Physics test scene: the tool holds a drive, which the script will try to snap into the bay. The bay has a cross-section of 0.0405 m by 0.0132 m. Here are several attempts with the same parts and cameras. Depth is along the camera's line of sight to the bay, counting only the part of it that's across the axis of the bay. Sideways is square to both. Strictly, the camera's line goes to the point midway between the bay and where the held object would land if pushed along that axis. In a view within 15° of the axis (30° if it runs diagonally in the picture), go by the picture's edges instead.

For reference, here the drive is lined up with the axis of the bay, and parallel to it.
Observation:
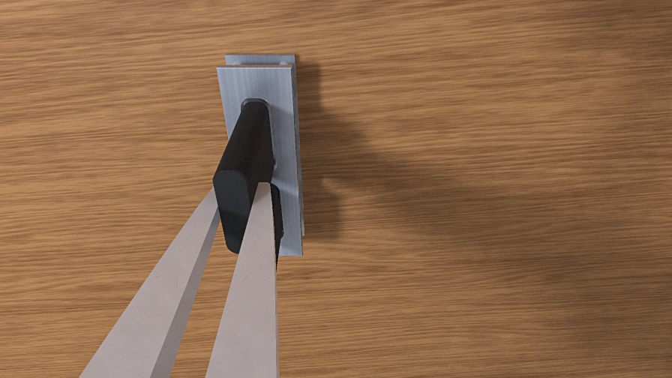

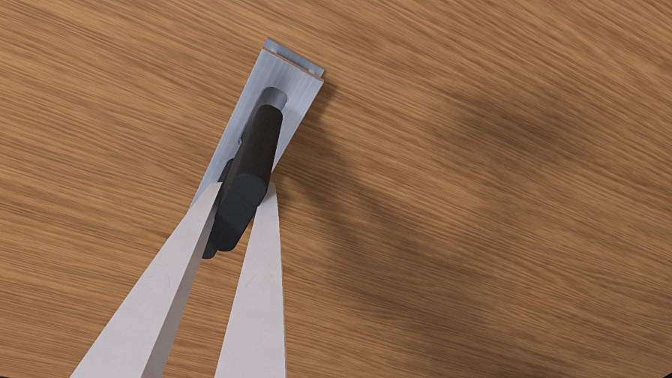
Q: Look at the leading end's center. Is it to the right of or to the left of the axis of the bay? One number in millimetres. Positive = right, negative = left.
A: 0
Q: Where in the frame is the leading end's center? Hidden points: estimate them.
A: (257, 139)
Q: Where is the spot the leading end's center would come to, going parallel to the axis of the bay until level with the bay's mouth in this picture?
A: (262, 122)

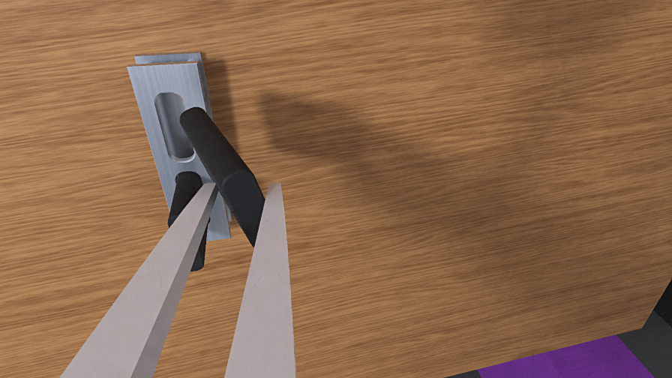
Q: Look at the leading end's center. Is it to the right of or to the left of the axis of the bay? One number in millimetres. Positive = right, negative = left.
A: +16
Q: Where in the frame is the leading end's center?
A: (206, 143)
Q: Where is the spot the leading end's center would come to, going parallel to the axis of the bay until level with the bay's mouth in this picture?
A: (210, 116)

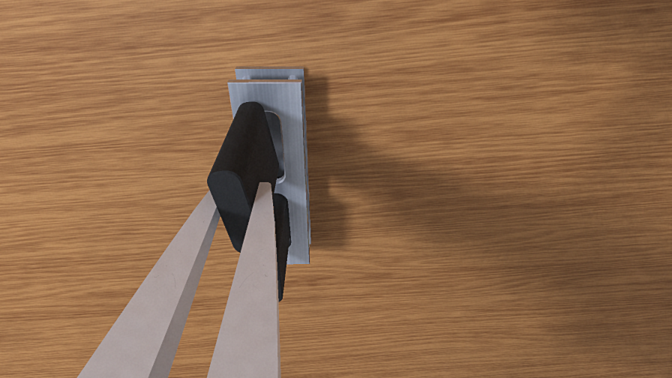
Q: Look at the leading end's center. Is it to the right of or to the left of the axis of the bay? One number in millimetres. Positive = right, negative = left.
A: -6
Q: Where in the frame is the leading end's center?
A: (259, 139)
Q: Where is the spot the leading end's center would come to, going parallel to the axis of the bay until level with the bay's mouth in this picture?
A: (259, 138)

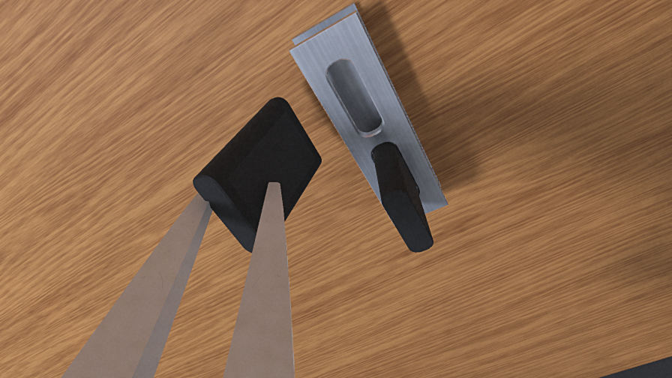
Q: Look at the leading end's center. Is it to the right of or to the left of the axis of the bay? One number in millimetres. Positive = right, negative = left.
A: -28
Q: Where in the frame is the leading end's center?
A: (295, 133)
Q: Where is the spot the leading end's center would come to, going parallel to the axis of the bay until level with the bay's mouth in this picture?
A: (296, 126)

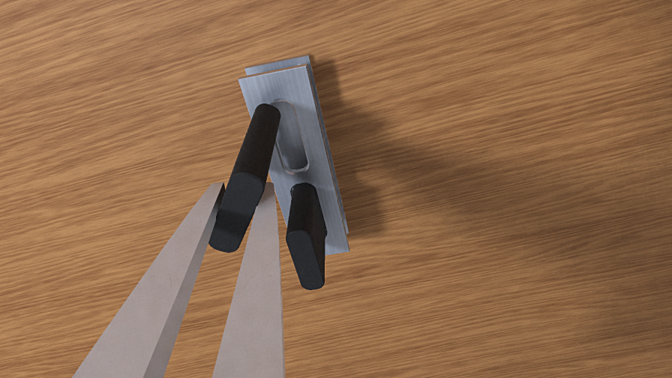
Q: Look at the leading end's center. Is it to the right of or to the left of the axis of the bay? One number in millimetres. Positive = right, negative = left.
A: -15
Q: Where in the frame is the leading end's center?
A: (257, 139)
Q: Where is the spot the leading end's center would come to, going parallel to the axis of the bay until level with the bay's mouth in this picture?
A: (260, 132)

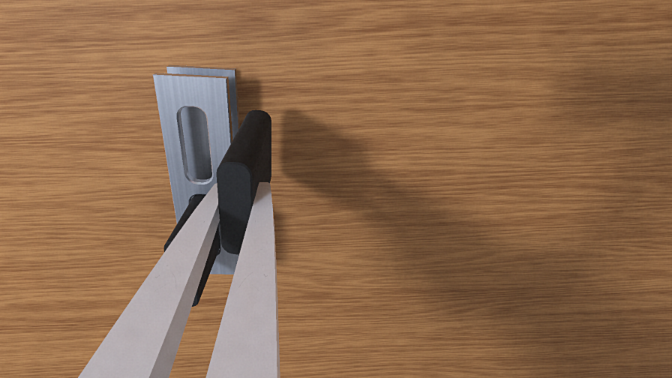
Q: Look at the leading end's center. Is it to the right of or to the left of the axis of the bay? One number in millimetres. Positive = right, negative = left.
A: +27
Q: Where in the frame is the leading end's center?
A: (259, 148)
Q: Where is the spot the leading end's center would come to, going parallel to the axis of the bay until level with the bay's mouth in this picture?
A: (259, 147)
